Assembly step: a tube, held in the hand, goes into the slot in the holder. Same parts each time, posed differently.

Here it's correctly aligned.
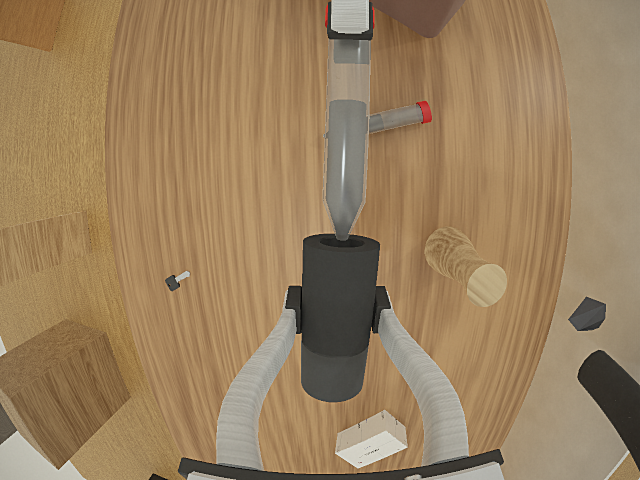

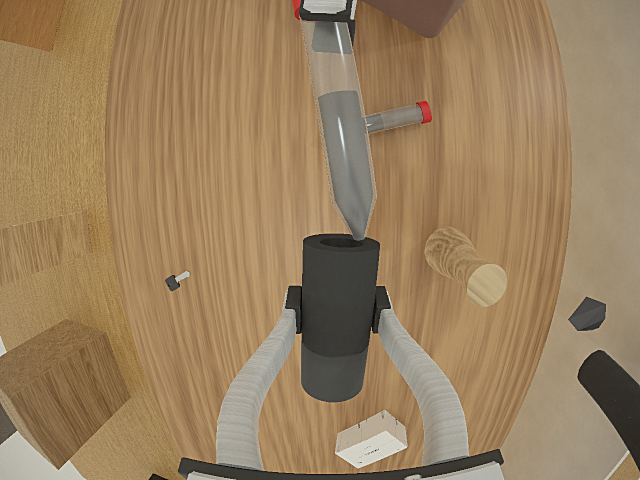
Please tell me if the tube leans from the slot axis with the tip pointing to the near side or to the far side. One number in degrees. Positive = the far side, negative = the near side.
4.1
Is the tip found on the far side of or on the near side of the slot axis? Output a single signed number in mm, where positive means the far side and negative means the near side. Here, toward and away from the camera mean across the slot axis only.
-6.1
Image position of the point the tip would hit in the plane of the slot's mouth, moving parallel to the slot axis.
[359, 246]

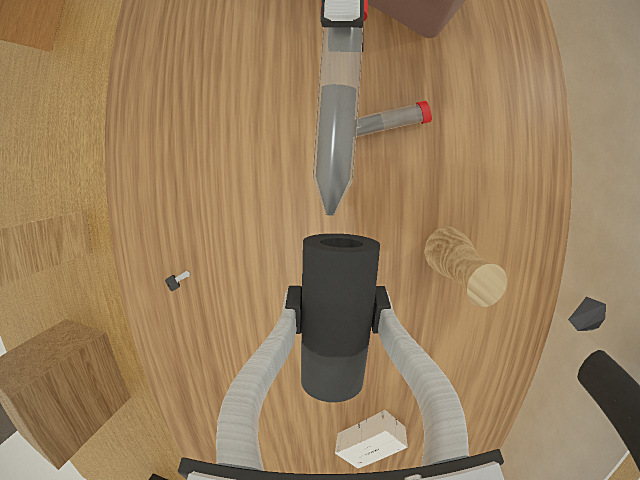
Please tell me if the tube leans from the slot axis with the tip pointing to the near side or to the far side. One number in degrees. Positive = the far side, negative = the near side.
2.8
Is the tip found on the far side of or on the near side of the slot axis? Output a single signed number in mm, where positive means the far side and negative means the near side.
10.3
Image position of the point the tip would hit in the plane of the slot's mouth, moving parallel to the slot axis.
[328, 235]

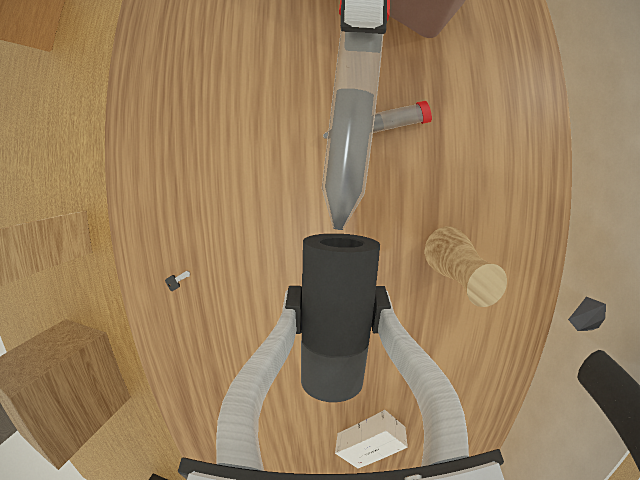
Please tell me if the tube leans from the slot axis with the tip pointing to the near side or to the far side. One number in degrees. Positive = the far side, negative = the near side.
2.3
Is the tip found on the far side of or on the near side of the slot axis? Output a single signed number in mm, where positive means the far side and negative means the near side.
0.2
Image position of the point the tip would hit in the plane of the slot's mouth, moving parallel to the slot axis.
[337, 241]

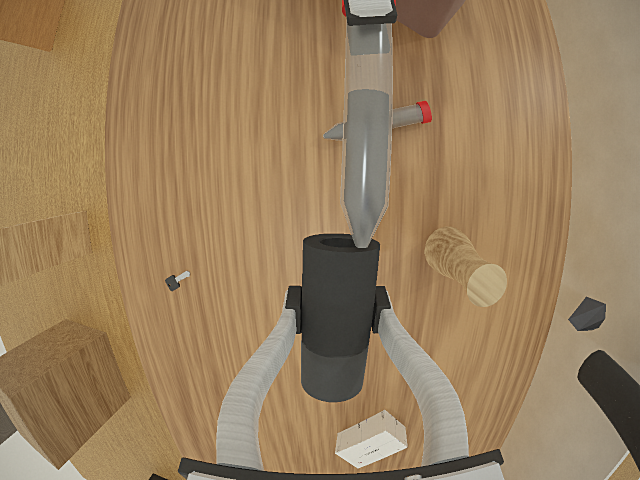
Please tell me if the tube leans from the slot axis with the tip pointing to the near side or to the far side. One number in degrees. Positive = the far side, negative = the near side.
-1.0
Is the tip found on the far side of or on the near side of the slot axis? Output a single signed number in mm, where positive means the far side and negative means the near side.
-14.1
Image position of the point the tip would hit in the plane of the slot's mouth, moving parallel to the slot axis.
[361, 251]
